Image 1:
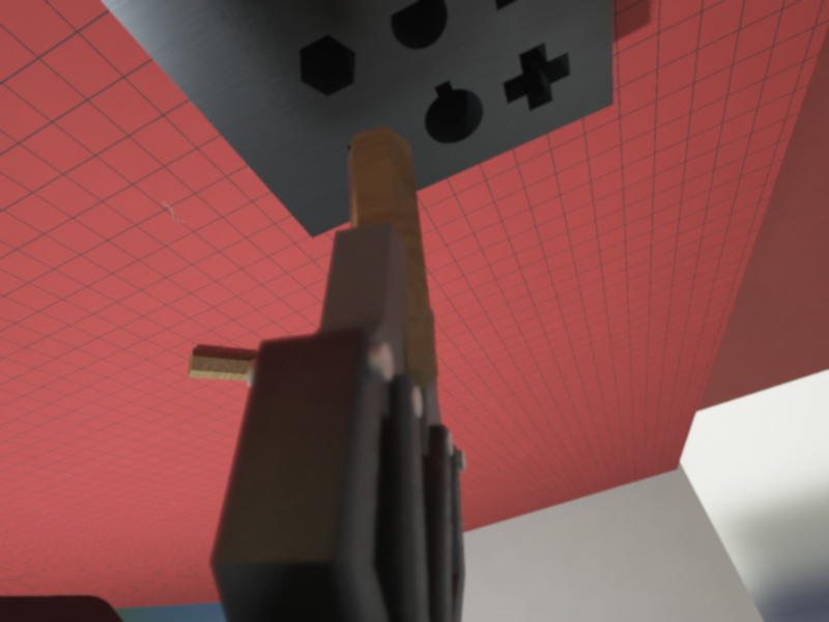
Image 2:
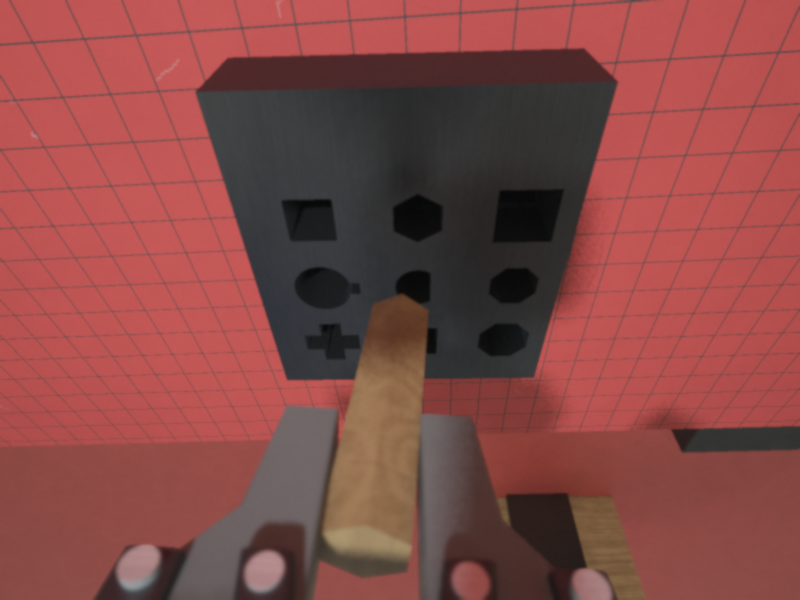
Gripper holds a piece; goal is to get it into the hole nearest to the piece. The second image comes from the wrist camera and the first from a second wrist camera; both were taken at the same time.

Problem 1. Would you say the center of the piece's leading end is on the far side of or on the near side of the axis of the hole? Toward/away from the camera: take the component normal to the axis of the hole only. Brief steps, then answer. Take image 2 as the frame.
Image 2: tip at (399, 319), hole at (417, 219)
Image 1: tip at (378, 151), hole at (327, 67)
Let g be the gap along the axis, d the offset away from image 2's camera, and s the offset to the right in image 2
s ≈ -5.4 mm
In image 2 it looks 24.8 mm out along the axis: 0.55 g + 0.84 d + 0.03 s = 24.8
In image 1 it looks 19.3 mm out along the axis: 0.47 g - 0.28 d - 0.84 s = 19.3
Solving: g = 35.3 mm, d = 6.6 mm
Final answer: Far side
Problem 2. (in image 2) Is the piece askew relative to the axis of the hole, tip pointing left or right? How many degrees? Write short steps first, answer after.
Tip at (399, 319)
50 mm back along its center line: (371, 503)
If it were straight, that would be at (397, 526)
The difference has a component of 24.2 px left
At about 5.94 px/mm, that's 24.2 / 5.94 = 4.1 mm
Its tail end leans asin(4.1 / 50) = 5° that way, so its tip points right
Final answer: Right, 5 degrees
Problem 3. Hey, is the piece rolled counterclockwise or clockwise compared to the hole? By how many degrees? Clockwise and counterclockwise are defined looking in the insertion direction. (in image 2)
Clockwise, 6 degrees
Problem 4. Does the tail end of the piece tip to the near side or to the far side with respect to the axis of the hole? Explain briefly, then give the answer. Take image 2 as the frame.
If it were straight, the piece would be seen about 46° from end-on
It's seen about 37° from end-on
Its tail end leans 46 - 37 = 9° to the near side, so its tip points to the far side
Final answer: Near side
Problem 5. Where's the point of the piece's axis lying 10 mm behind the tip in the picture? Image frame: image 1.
(381, 183)
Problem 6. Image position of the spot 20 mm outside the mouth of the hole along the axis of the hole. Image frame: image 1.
(336, 108)
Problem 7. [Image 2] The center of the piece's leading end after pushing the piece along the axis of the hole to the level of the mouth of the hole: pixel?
(400, 237)
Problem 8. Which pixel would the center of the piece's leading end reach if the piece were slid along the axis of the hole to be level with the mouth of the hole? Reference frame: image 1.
(358, 73)
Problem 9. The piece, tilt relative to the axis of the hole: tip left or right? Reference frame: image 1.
Right
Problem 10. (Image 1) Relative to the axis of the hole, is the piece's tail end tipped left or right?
Left
